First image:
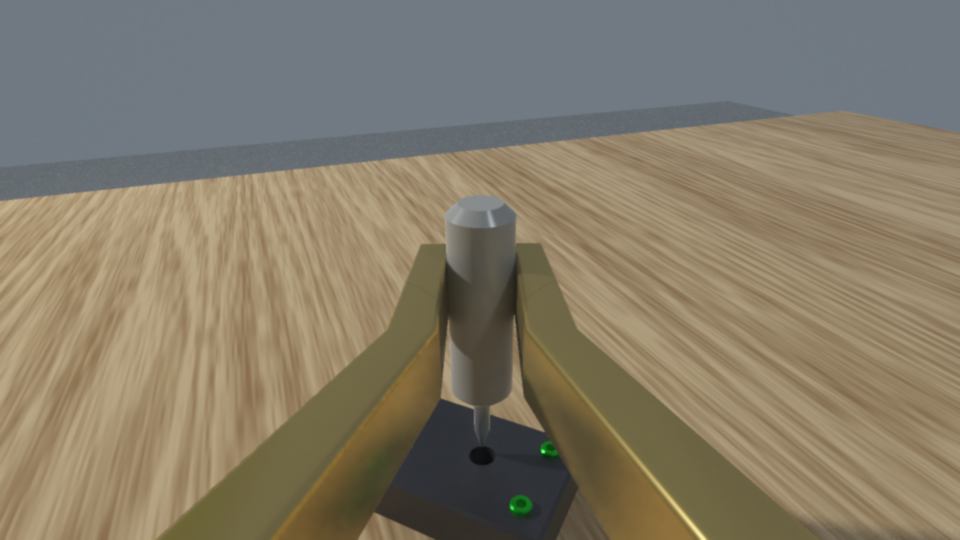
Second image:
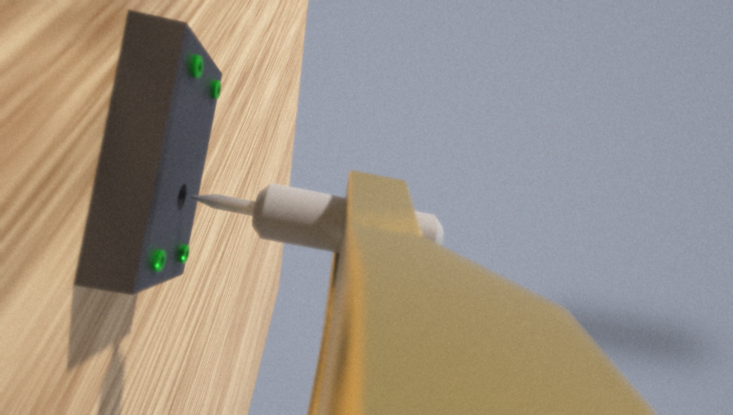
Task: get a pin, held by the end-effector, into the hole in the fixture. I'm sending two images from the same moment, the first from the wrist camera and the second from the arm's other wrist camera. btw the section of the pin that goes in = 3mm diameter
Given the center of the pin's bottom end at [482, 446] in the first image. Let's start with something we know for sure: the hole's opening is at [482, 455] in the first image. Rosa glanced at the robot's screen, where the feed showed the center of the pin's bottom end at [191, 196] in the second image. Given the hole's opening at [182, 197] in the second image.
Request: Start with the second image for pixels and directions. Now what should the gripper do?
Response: It's lined up and straight, so slide it straight in.
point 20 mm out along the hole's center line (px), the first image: [481, 372]
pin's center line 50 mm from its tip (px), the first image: [480, 206]
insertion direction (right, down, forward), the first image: [0.01, 0.90, 0.44]
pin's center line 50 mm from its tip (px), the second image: [434, 242]
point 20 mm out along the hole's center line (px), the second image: [283, 216]
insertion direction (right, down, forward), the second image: [-0.98, -0.19, -0.09]
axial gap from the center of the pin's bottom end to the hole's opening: 2 mm
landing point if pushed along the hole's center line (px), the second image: [183, 195]
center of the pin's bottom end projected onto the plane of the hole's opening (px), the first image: [482, 452]

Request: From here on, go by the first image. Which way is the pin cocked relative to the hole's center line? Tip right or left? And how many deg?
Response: 0°
